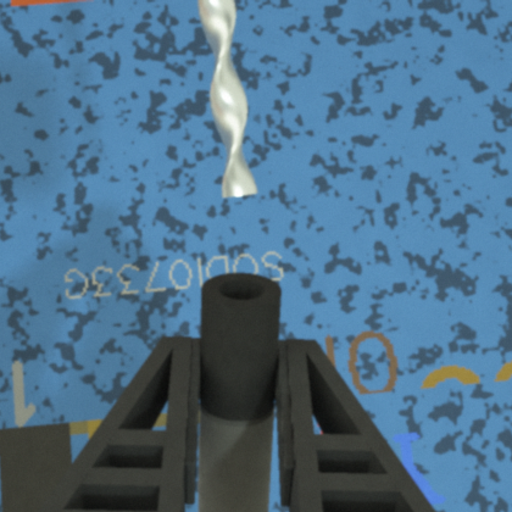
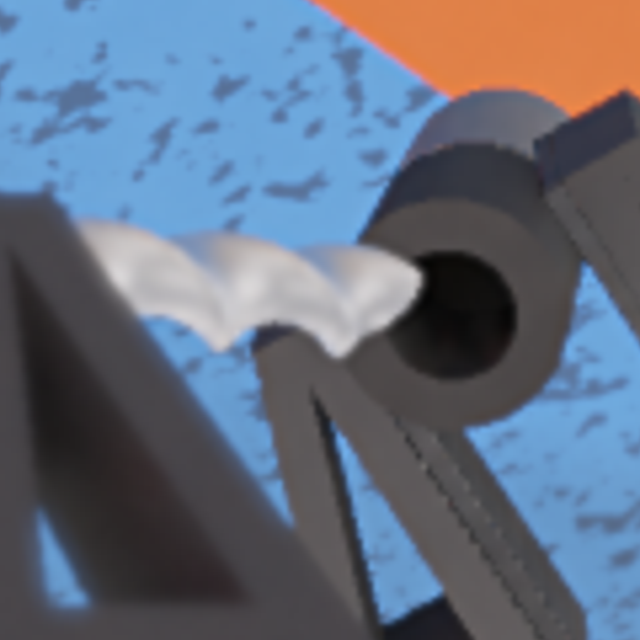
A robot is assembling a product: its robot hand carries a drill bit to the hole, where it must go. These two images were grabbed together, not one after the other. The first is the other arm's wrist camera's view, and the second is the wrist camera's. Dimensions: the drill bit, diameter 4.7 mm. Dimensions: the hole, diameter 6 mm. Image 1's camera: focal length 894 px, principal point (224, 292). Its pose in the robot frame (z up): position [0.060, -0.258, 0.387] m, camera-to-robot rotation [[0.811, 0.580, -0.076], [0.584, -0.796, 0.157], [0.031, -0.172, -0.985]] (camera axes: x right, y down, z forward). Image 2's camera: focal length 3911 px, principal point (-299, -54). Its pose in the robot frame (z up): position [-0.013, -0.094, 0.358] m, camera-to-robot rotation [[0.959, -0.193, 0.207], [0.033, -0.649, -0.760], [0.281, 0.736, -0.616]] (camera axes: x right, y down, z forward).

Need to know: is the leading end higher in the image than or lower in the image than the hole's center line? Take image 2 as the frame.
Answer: higher
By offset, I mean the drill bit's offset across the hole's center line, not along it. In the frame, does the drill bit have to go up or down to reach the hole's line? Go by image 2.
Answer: It has to go down in the frame.
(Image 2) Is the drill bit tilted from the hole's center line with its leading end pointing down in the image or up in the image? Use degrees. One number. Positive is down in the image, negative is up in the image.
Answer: 11.0
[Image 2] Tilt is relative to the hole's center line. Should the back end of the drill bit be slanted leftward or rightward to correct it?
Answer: It should be slanted rightward.
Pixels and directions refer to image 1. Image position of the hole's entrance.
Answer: (241, 289)
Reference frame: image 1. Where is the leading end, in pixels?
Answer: (239, 195)
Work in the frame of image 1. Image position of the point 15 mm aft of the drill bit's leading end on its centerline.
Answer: (225, 77)
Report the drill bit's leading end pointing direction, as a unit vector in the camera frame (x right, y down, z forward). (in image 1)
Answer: [0.13, 0.98, 0.13]
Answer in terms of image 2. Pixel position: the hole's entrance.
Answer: (449, 315)
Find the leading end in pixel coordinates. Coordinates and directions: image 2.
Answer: (373, 302)
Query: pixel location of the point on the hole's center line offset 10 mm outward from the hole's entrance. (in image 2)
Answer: (432, 360)
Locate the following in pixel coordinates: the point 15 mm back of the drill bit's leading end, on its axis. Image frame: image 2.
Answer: (225, 291)
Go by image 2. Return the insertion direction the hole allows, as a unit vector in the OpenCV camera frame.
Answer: [0.26, -0.10, 0.96]
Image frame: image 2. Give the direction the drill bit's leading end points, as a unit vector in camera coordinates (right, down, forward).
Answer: [0.53, 0.11, 0.84]
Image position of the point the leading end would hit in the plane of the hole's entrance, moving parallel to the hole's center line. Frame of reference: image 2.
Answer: (398, 253)
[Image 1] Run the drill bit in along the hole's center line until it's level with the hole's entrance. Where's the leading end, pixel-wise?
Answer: (237, 277)
